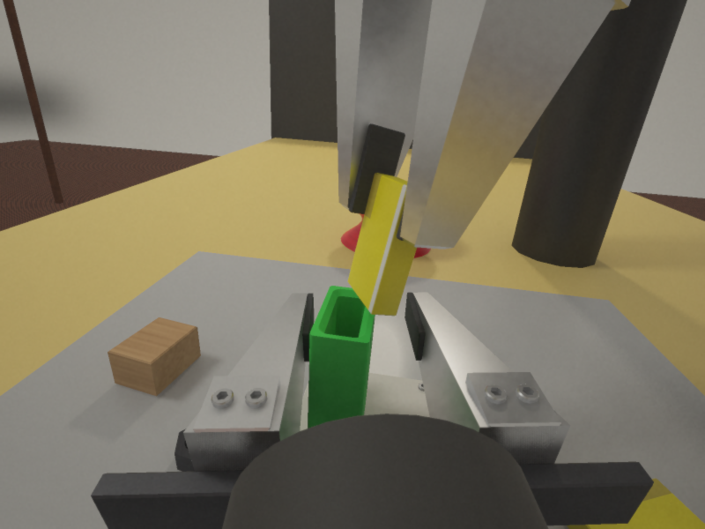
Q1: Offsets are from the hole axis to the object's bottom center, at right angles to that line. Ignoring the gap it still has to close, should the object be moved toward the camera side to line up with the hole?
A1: No

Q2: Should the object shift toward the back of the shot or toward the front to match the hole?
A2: Toward the back

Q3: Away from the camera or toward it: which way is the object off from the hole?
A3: toward

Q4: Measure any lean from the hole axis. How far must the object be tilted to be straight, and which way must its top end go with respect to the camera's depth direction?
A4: 6 degrees, top end toward the camera

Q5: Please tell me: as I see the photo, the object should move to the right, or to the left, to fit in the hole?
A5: To the left

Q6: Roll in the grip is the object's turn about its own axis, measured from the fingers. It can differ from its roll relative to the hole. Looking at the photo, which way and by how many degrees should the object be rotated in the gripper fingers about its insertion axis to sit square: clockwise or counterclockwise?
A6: counterclockwise, 12°

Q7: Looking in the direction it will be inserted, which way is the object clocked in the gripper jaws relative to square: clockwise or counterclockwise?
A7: Clockwise

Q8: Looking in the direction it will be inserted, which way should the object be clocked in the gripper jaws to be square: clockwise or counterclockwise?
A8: Counterclockwise

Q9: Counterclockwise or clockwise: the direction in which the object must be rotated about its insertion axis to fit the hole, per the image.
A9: clockwise

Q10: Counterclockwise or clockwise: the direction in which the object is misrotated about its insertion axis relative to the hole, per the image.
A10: counterclockwise

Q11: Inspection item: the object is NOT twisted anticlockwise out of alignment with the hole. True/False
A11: False

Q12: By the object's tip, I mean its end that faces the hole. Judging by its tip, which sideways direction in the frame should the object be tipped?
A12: Right

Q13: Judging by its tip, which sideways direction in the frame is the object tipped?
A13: Left

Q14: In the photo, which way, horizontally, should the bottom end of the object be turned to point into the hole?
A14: Right
